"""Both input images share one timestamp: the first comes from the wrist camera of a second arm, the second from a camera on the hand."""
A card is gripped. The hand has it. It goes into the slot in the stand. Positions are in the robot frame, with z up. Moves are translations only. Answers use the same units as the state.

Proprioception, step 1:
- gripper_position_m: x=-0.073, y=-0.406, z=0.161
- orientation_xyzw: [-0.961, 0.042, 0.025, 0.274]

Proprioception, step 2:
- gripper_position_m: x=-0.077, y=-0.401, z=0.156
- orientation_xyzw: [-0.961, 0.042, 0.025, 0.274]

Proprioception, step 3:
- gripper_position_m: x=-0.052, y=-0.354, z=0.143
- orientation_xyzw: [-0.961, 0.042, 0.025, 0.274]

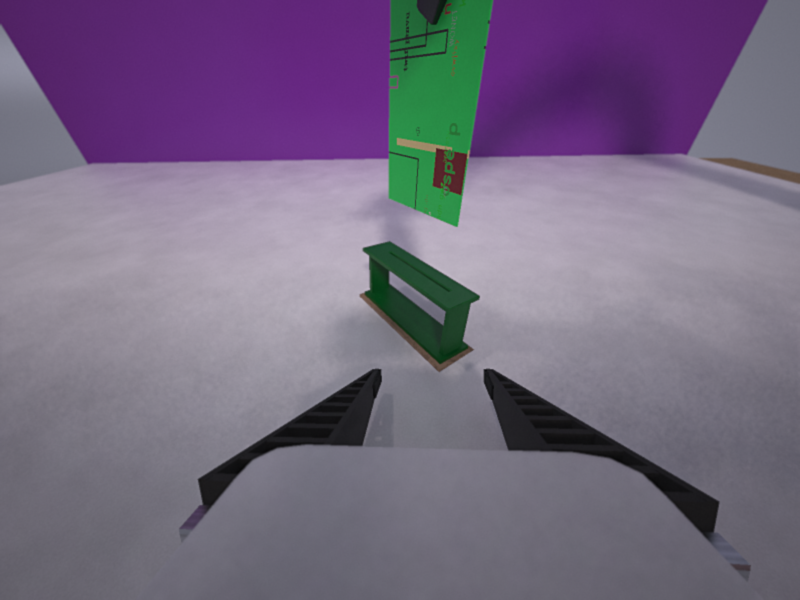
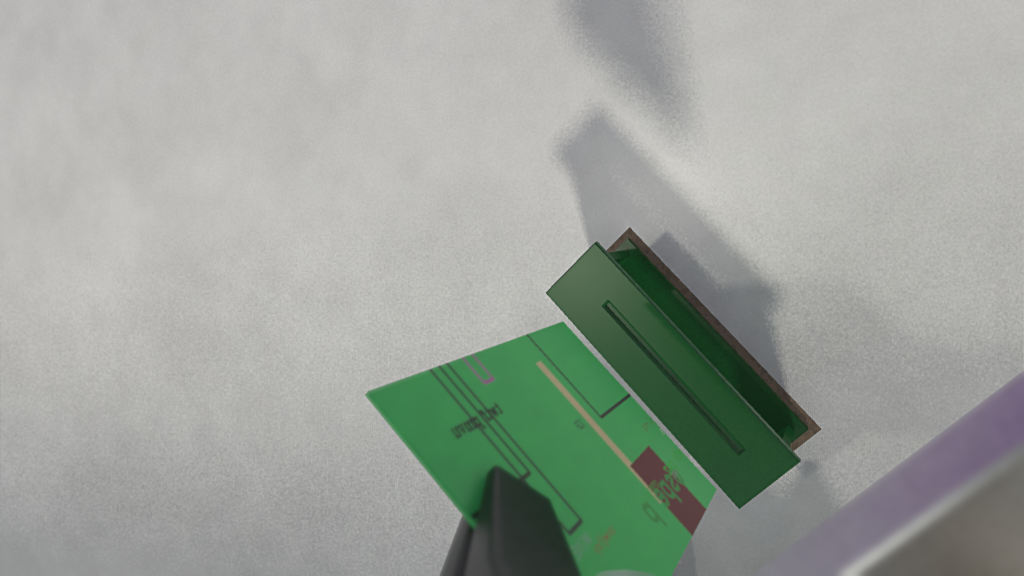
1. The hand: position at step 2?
x=-0.077, y=-0.401, z=0.156
